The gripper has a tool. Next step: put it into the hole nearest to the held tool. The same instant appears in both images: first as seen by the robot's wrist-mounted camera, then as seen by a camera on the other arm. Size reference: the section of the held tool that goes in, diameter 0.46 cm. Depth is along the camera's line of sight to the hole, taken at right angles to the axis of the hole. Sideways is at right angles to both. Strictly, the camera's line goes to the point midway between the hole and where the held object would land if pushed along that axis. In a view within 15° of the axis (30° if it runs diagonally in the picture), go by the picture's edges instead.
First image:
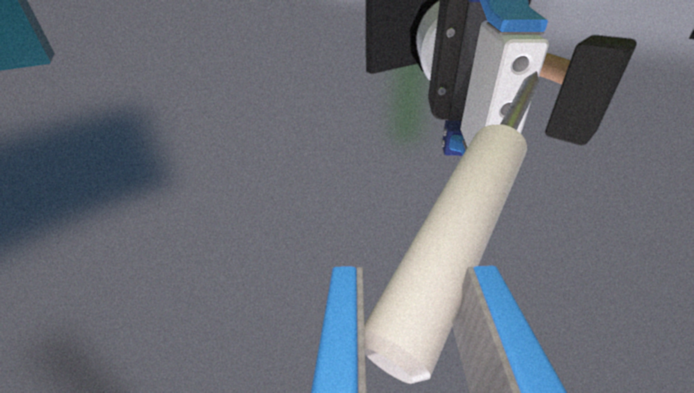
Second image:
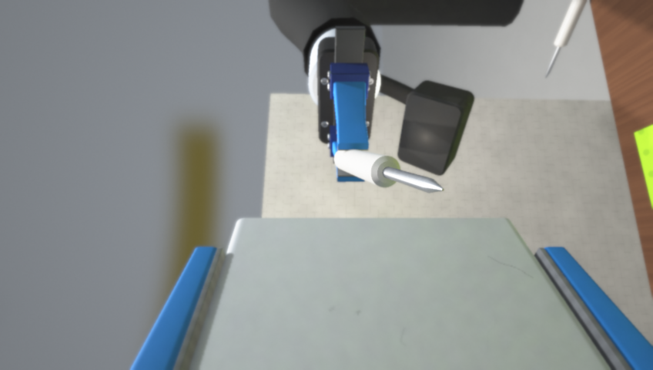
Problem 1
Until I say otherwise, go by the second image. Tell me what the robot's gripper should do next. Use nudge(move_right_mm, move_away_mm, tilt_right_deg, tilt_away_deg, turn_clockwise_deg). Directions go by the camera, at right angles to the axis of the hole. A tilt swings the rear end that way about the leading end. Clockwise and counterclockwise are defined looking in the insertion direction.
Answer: nudge(-1.5, -4.5, 25, -17, 0)
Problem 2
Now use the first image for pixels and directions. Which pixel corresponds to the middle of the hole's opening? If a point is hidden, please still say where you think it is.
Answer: (521, 64)
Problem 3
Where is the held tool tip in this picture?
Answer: (536, 72)
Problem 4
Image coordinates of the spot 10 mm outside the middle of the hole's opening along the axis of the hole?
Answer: (530, 72)
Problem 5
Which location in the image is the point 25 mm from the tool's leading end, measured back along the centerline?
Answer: (514, 114)
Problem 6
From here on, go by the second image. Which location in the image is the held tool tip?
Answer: (443, 189)
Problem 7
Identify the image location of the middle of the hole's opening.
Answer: (460, 240)
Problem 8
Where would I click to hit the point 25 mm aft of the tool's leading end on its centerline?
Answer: (402, 177)
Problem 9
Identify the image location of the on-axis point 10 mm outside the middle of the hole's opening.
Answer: (446, 210)
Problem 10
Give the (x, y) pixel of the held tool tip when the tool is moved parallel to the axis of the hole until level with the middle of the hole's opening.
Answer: (472, 250)
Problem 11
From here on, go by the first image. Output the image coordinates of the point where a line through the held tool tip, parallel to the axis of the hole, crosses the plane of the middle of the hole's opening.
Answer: (515, 54)
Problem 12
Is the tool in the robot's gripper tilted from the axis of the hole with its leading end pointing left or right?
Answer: right
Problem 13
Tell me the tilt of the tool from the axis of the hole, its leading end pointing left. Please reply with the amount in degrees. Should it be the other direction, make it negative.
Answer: -26
